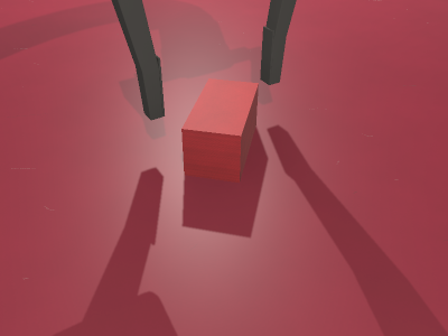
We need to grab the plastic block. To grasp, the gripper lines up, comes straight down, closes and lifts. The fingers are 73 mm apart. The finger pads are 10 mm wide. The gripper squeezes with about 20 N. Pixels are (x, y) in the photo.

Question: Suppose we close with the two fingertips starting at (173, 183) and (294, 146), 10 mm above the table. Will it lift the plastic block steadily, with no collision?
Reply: No.
